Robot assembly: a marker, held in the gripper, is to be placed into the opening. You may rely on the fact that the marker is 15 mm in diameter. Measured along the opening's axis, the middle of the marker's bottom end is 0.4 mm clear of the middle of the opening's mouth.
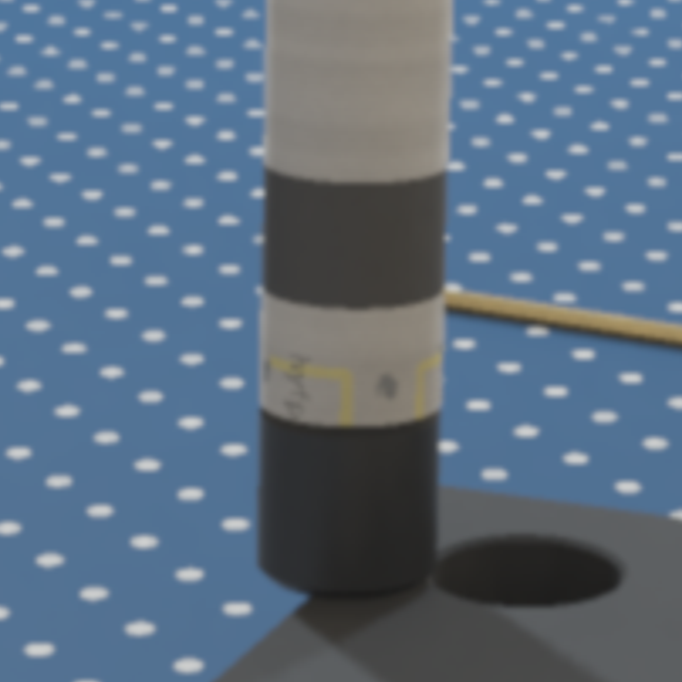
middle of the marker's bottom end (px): [346, 573]
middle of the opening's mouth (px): [526, 569]
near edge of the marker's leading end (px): [344, 599]
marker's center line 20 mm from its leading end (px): [351, 337]
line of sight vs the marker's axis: 71.2 deg
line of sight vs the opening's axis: 69.0 deg
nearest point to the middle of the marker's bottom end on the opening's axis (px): [526, 565]
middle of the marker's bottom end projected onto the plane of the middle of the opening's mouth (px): [346, 578]

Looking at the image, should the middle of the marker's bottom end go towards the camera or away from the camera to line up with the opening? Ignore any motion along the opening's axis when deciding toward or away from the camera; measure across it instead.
away

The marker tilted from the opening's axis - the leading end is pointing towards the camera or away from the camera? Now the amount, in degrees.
2.3 deg towards

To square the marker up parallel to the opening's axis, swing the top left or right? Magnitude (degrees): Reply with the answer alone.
0.7 deg left

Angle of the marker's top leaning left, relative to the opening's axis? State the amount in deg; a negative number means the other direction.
-0.7
